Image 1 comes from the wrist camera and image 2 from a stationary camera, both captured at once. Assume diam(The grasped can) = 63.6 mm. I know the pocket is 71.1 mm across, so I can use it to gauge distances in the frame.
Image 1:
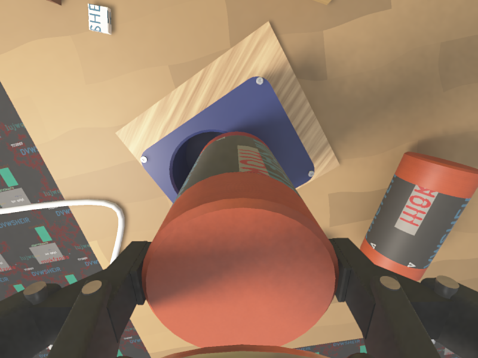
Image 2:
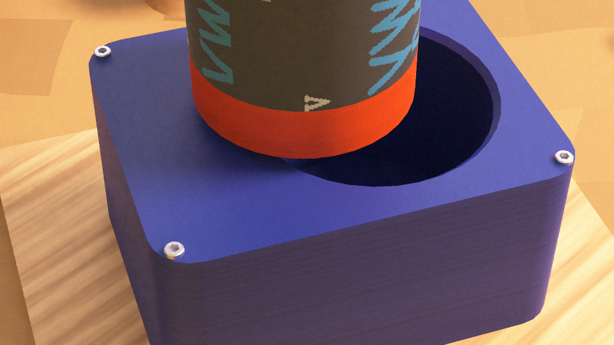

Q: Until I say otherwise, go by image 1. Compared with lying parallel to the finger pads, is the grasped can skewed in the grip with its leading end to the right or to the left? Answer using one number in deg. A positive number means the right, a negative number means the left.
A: -1

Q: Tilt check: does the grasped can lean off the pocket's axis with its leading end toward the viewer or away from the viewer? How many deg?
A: 0 degrees

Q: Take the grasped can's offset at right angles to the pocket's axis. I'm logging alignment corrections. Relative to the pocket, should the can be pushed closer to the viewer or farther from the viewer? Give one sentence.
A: It should be pushed farther from the viewer.

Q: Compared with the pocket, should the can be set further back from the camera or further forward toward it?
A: Further back

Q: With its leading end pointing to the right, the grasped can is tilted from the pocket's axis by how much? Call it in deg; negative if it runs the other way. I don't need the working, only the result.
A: -1

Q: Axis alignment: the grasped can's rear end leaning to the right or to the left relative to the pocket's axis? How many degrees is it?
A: 1 degree right
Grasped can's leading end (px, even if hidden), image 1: (236, 170)
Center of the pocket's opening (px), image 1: (214, 174)
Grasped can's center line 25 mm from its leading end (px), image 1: (236, 180)
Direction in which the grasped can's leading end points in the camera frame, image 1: [-0.02, -0.36, 0.93]
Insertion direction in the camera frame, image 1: [0.00, -0.36, 0.93]
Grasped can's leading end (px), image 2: (303, 88)
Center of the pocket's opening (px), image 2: (370, 96)
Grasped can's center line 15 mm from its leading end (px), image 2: (303, 47)
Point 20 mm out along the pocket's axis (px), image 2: (374, 41)
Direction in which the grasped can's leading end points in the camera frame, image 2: [0.01, 0.73, 0.69]
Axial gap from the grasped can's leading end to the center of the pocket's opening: 3 mm
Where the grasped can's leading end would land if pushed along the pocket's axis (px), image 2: (303, 95)
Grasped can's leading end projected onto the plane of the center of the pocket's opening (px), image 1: (236, 169)
